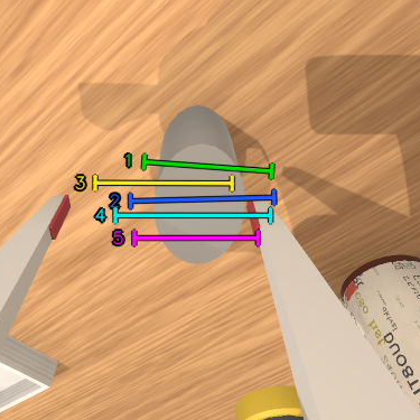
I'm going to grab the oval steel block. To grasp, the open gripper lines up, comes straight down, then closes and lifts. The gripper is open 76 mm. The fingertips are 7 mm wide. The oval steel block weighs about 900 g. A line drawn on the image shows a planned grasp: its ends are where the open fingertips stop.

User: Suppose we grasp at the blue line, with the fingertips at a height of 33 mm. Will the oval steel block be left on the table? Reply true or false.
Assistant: false
